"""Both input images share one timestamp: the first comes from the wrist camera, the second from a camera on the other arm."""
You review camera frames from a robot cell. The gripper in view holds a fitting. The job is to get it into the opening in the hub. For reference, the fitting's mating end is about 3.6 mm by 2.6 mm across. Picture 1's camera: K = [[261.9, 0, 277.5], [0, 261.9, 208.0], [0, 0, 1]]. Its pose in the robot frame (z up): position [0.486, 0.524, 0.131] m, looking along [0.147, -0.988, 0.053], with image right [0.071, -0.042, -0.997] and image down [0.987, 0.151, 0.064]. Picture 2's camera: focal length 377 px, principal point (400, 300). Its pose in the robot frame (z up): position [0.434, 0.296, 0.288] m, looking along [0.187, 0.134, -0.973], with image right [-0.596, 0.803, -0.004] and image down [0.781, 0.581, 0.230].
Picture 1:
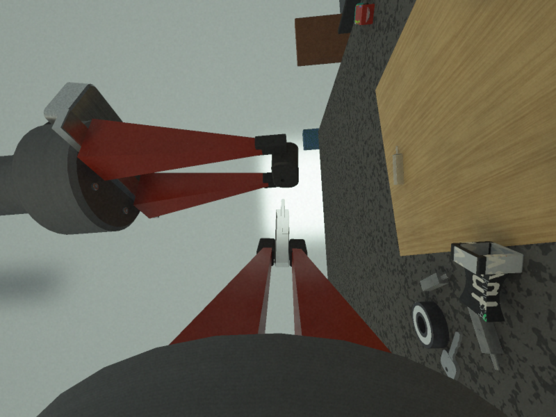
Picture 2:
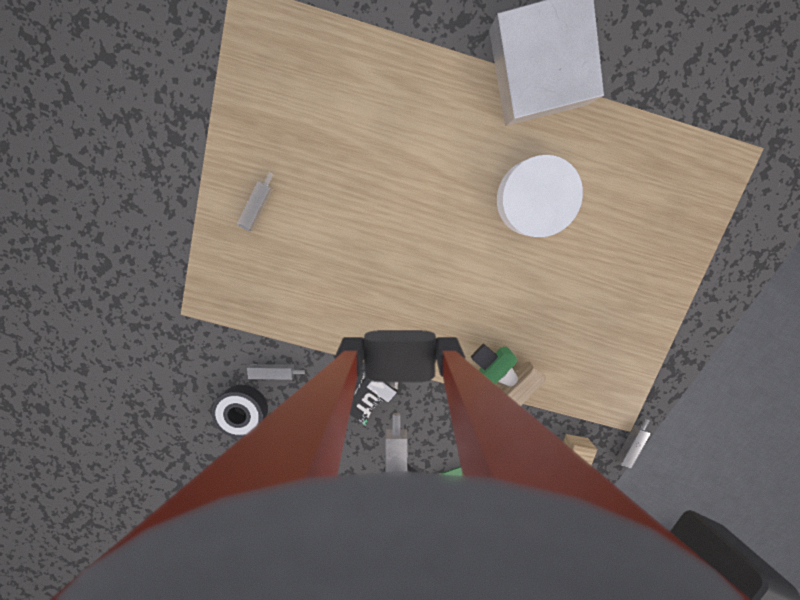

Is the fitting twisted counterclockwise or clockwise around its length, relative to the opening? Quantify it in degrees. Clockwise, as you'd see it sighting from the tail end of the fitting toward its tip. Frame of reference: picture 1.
Can't tell exactly from this view: somewhere between 31 degrees clockwise and 16 degrees counterclockwise. A closer look or another angle would help.
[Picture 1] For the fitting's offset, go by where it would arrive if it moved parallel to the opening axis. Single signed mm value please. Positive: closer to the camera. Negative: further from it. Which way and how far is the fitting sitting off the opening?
3
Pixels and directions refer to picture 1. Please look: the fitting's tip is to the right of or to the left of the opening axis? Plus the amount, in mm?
0 mm
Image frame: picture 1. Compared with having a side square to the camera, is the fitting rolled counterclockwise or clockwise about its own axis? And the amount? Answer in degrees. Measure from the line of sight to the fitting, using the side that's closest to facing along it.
Hard to tell from this view: probably between 54 degrees clockwise and 29 degrees counterclockwise. I'd look again from closer, or from another side.
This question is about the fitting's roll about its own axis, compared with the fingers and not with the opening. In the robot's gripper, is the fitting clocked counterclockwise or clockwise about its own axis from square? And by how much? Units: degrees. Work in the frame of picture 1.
Can't tell exactly from this view: probably between 14 degrees clockwise and 33 degrees counterclockwise. A closer look or another angle would help.
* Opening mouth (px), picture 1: (282, 180)
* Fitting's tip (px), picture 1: (283, 199)
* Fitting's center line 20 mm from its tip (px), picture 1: (282, 227)
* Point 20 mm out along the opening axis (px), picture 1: (282, 204)
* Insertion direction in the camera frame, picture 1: [0.03, -0.88, 0.47]
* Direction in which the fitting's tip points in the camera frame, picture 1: [0.03, -0.89, 0.46]
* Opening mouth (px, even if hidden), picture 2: (390, 376)
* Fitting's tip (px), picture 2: (396, 414)
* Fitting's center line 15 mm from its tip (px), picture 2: (396, 445)
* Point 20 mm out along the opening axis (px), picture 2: (390, 419)
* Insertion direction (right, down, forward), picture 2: [0.00, -0.99, -0.17]
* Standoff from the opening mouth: 18 mm
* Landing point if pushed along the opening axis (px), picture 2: (396, 376)
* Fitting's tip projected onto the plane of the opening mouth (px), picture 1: (283, 178)
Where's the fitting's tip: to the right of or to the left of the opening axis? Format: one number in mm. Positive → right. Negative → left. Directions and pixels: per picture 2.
3
